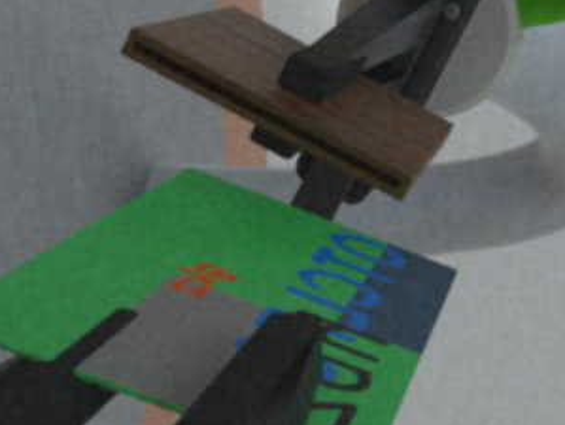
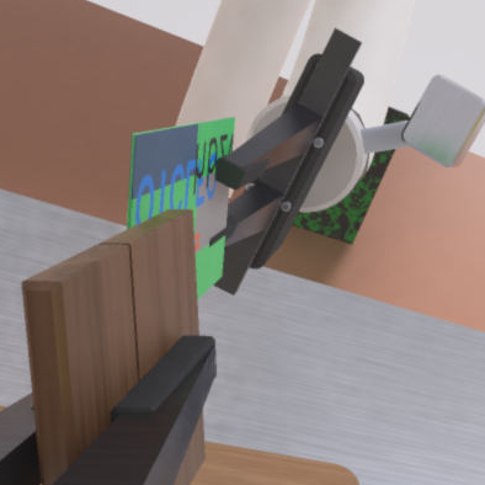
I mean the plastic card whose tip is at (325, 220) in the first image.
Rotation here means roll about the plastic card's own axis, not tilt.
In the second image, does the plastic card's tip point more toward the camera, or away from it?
toward
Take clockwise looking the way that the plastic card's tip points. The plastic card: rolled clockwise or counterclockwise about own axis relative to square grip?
clockwise
